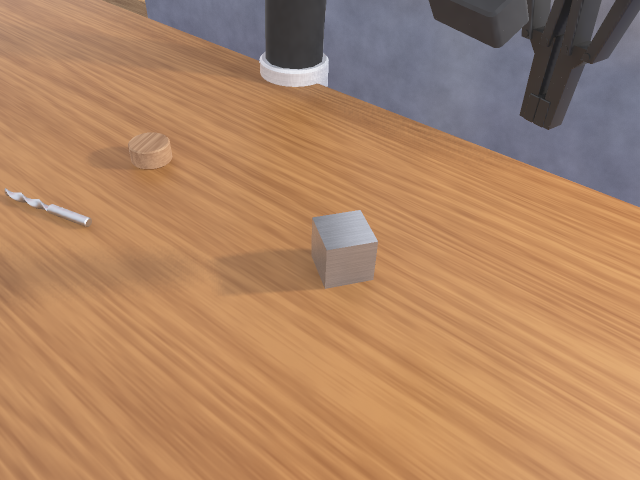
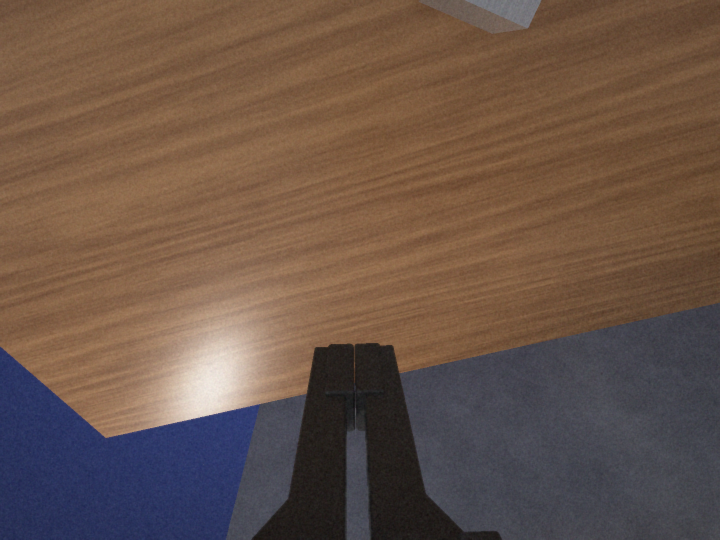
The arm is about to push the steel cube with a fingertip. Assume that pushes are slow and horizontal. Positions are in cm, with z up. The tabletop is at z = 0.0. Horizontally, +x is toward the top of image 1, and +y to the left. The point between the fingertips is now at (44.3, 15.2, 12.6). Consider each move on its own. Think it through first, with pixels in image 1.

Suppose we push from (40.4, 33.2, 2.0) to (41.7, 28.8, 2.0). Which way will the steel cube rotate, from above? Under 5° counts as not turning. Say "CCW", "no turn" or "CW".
Center of mass: (342, 248)
Path: (279, 264) to (336, 254)
Looking along the push, its line passes 0.5 cm right of the center of mass.
Pushing on the right turns it counterclockwise.
Answer: CCW

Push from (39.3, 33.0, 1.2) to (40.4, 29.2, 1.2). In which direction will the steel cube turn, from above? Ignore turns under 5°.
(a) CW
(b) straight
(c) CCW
Center of mass: (342, 248)
Path: (280, 282) to (330, 273)
Looking along the push, its line passes 1.6 cm right of the center of mass.
Pushing on the right turns it counterclockwise.
Answer: c
